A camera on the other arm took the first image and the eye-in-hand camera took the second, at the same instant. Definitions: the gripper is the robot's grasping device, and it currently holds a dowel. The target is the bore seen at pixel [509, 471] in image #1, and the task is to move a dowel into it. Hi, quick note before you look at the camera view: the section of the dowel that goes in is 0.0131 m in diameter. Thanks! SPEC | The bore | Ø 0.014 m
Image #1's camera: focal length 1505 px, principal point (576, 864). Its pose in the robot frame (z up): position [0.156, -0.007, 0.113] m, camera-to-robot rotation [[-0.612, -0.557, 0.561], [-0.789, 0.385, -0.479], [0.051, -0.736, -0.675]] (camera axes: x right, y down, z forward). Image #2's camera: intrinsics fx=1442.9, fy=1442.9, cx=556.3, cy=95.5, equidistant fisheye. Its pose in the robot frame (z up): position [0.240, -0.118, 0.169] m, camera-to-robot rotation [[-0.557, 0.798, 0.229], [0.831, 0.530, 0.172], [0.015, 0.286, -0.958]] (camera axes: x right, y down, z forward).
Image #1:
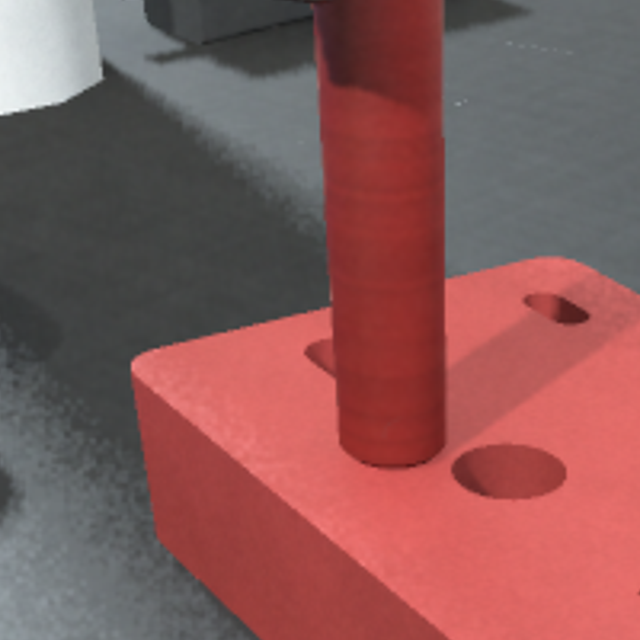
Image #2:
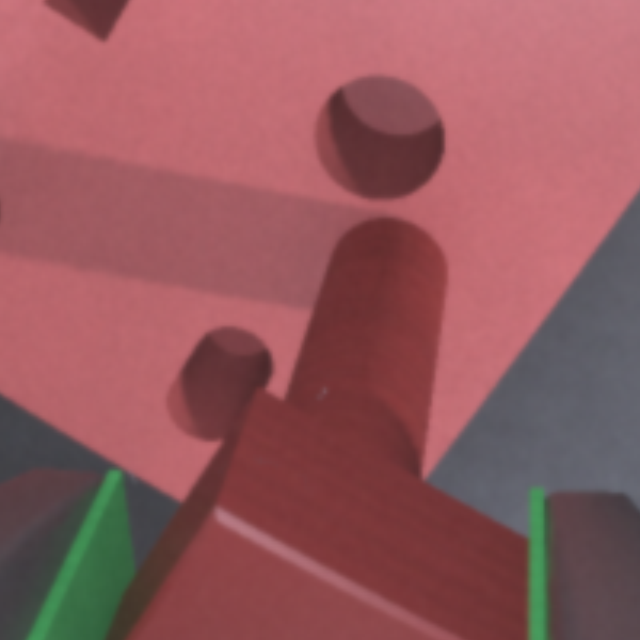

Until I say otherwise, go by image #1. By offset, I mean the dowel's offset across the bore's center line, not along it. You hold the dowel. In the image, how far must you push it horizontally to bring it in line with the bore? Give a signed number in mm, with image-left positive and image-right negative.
-14.1 mm

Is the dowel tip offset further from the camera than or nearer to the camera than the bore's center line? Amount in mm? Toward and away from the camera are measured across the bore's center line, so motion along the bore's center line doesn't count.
5.2 mm further

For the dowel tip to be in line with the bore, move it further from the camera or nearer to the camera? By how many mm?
5.2 mm nearer

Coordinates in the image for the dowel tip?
(393, 447)

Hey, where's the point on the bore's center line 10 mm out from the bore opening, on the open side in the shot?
(511, 392)

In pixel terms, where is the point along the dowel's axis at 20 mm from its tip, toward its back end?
(387, 285)

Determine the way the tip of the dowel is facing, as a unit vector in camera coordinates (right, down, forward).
[-0.05, 0.74, 0.68]

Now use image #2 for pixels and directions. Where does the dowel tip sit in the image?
(389, 269)

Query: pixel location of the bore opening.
(379, 138)

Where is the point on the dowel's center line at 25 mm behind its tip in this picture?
(364, 376)

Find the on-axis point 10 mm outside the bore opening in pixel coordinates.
(369, 170)

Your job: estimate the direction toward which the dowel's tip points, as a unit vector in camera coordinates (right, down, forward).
[-0.02, -0.29, 0.96]

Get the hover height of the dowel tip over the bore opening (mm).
0.1

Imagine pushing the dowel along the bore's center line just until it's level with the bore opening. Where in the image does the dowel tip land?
(389, 269)

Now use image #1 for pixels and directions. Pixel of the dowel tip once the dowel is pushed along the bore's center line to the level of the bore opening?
(393, 448)
